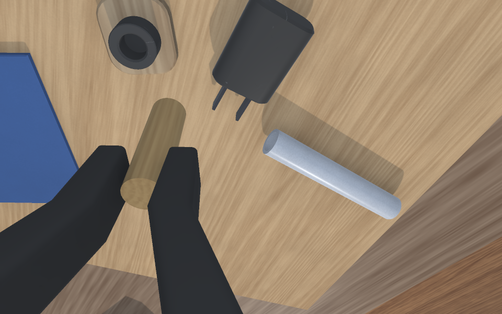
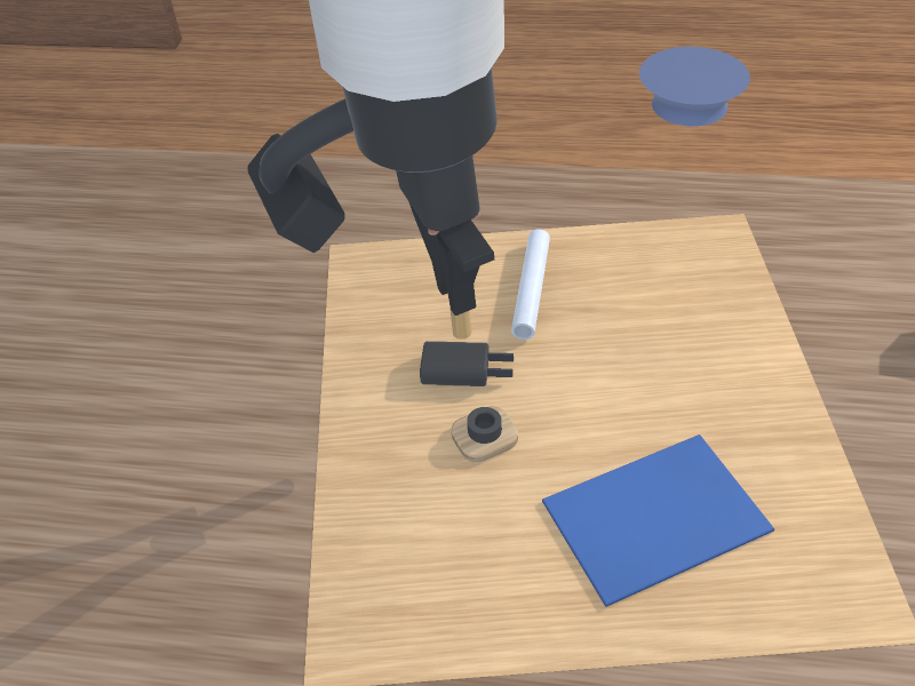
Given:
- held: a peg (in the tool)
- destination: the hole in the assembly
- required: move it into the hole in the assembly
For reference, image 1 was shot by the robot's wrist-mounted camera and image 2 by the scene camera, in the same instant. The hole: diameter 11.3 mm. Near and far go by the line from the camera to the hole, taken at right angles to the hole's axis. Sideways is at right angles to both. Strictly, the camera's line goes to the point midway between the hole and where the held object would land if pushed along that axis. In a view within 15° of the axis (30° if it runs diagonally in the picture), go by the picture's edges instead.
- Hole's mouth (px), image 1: (132, 47)
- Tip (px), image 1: (169, 112)
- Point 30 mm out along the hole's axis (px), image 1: (108, 82)
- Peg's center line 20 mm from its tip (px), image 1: (156, 153)
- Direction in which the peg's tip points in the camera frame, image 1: [-0.01, -0.64, 0.77]
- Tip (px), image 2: (462, 332)
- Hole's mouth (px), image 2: (484, 419)
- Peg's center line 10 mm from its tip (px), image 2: (460, 319)
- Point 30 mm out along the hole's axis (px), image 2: (482, 385)
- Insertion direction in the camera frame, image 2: [0.05, 0.68, 0.73]
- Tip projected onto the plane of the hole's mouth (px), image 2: (466, 389)
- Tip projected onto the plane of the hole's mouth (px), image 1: (192, 48)
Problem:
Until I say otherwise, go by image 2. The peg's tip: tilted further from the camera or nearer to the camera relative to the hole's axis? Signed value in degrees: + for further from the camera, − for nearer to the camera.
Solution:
-1
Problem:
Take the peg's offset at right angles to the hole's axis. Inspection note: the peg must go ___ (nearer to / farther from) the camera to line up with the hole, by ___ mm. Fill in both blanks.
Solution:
Nearer to, 23.2 mm
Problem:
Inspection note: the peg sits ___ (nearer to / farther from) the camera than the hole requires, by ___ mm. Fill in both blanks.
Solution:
Farther from, 23.2 mm
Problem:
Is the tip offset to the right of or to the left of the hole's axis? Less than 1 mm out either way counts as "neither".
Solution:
Left
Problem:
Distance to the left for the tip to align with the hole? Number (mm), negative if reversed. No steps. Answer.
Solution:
-9.3
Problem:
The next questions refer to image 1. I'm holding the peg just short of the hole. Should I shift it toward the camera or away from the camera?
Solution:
I should shift it away from the camera.
